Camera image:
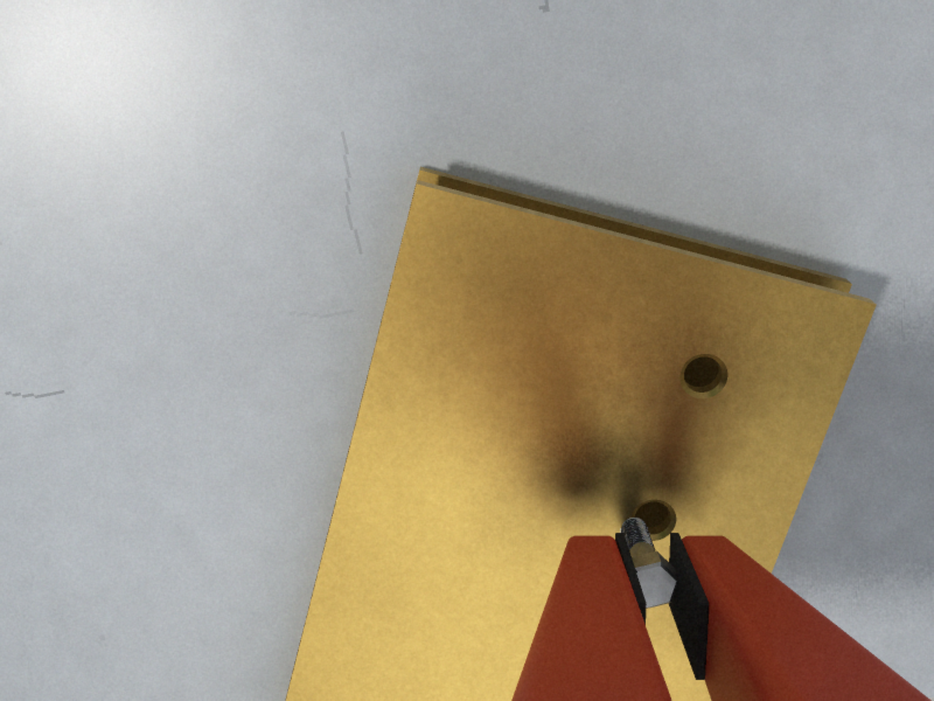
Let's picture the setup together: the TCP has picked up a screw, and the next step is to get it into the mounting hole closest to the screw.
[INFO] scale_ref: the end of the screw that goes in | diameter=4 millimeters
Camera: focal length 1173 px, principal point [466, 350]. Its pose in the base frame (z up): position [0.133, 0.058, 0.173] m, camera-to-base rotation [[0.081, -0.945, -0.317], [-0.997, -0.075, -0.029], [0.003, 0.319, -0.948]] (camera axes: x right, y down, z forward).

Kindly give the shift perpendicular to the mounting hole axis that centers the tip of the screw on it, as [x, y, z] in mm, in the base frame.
[1.5, -2.9, 0.0]
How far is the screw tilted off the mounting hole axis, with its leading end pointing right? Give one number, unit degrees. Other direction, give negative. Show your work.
Leading end at [633, 528]
10 mm back along its center line: [643, 557]
If it were straight, that would be at [643, 561]
The difference has a component of 1.3 px right
At about 7.08 px/mm, that's 1.3 / 7.08 = 0.2 mm
Its tail end leans asin(0.2 / 10) = 1° that way, so its leading end points left
Answer: -1
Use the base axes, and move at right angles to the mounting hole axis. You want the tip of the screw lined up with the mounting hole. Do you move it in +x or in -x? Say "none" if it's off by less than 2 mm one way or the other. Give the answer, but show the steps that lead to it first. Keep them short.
Move right ≈ 3.2 mm, along [0.39, -0.92, 0.00]
Move away from the camera ≈ -0.3 mm, along [-0.92, -0.39, 0.00]
x: 3.2 × 0.39 + -0.3 × -0.92 = 1.5 mm
Answer: none
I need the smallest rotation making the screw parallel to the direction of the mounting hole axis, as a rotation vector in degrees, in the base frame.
[1, -4, 0]
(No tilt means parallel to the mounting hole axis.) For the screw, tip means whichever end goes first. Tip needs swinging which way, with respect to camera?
Toward the camera.
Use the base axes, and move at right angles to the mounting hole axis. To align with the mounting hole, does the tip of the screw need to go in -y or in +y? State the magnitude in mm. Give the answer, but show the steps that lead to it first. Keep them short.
Move right ≈ 3.2 mm, along [0.39, -0.92, 0.00]
Move away from the camera ≈ -0.3 mm, along [-0.92, -0.39, 0.00]
y: 3.2 × -0.92 + -0.3 × -0.39 = -2.8 mm
Answer: 2.8 mm -y
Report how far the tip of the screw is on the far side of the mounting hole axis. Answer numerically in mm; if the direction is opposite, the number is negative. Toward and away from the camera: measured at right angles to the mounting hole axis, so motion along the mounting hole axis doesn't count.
0.3
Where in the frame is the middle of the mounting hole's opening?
[653, 520]
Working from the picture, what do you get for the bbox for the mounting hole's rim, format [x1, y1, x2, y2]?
[635, 503, 671, 536]
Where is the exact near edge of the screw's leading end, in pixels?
[629, 517]
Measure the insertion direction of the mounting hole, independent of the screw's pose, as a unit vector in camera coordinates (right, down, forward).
[0.00, -0.32, 0.95]
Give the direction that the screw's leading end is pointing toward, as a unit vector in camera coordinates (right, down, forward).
[0.00, -0.25, 0.97]
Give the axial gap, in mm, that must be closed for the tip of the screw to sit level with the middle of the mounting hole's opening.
0.3 mm
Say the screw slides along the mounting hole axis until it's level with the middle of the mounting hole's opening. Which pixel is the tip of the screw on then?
[633, 528]
